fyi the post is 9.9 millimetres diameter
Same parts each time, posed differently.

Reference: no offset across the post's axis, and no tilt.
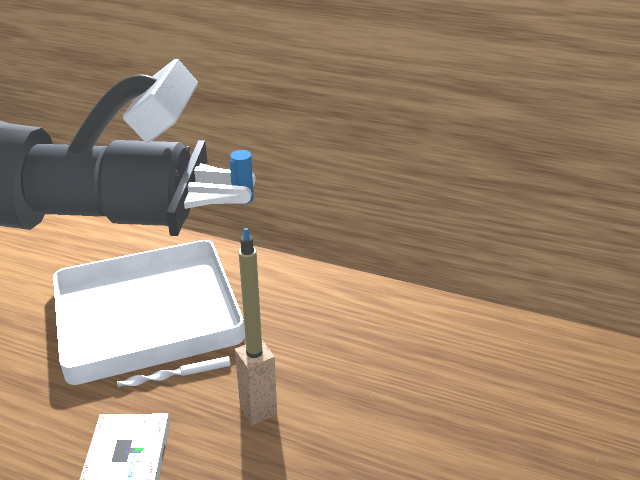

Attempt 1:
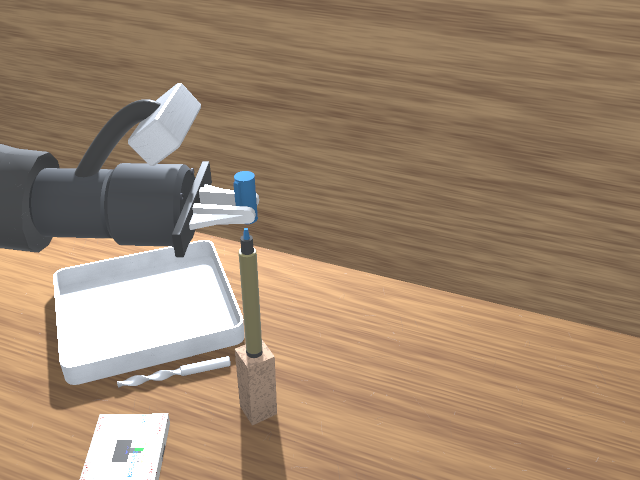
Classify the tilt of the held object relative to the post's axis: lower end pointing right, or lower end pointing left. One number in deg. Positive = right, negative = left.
1
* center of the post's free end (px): (245, 229)
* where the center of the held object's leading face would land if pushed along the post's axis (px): (248, 231)

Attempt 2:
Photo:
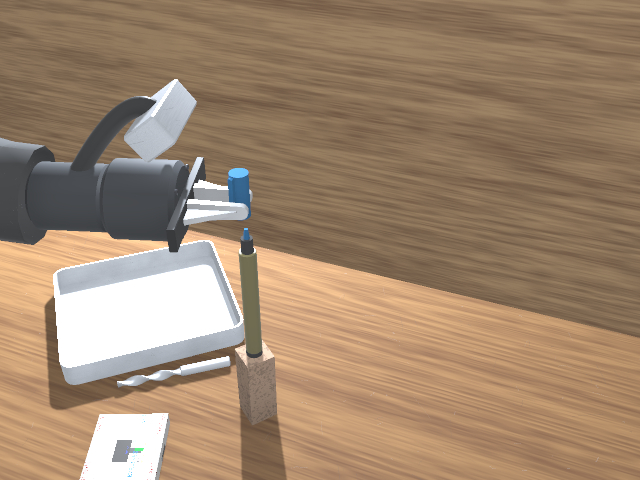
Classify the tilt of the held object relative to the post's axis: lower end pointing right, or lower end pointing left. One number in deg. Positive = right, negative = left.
0
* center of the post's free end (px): (245, 229)
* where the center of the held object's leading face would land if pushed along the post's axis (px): (242, 225)

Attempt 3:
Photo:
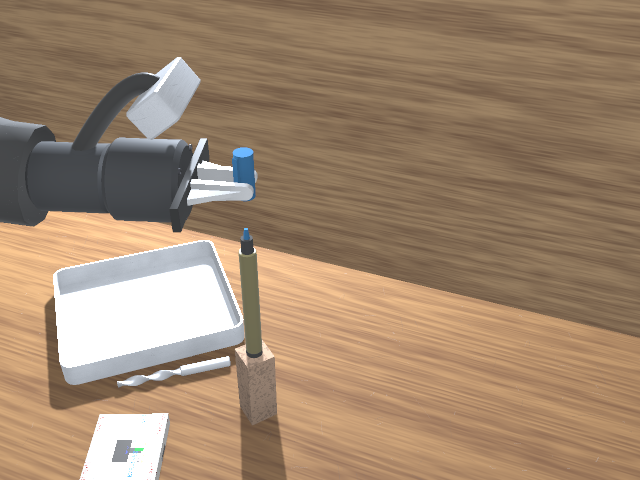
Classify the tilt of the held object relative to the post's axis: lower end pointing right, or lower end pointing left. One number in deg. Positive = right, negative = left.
0
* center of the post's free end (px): (245, 229)
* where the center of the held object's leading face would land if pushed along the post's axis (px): (247, 225)

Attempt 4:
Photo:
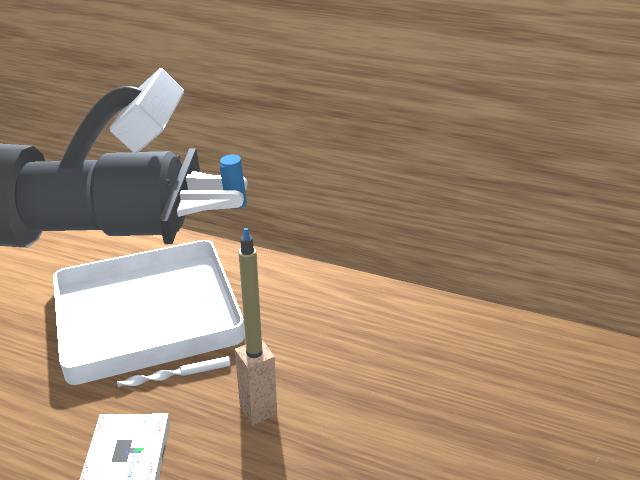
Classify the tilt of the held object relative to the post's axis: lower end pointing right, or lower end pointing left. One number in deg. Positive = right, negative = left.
3
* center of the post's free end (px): (245, 229)
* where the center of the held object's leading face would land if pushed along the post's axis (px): (239, 230)

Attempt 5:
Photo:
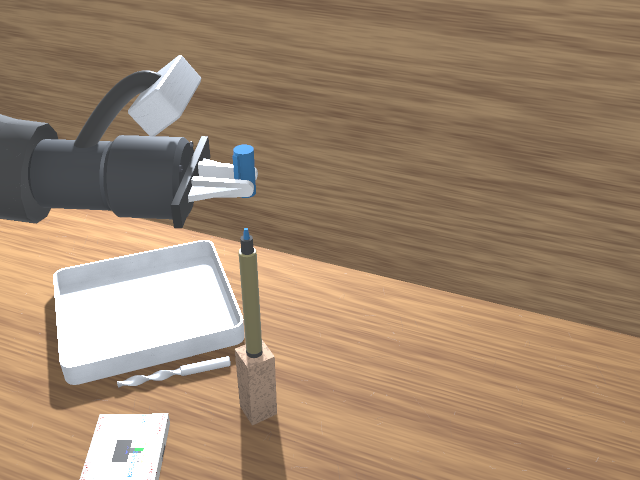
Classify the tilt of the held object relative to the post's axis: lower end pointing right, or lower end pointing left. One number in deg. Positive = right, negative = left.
0
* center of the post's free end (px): (245, 229)
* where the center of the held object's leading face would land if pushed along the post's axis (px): (248, 221)

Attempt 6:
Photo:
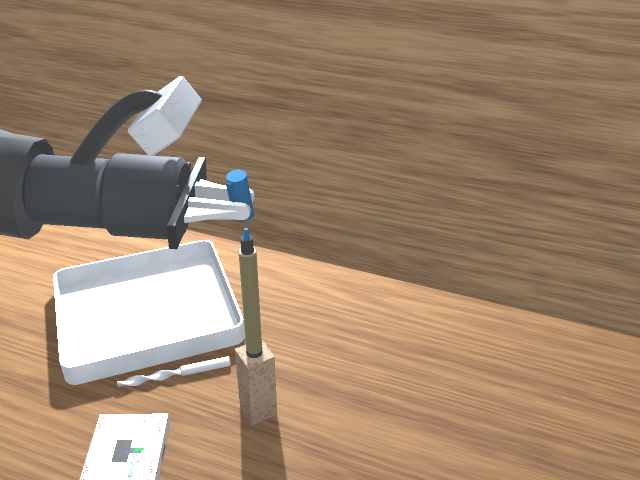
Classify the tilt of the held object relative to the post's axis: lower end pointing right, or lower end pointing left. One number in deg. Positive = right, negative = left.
6
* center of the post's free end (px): (245, 229)
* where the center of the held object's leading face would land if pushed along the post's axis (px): (245, 229)

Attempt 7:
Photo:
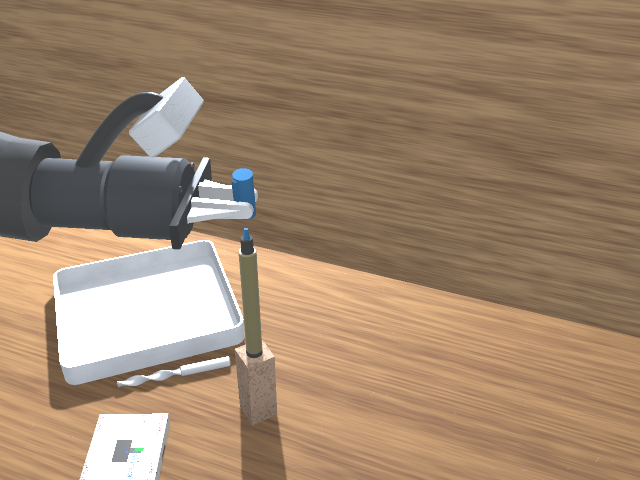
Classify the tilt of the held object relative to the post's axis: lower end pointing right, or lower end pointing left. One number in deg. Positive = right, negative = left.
1
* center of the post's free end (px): (245, 229)
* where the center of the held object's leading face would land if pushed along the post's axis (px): (247, 227)
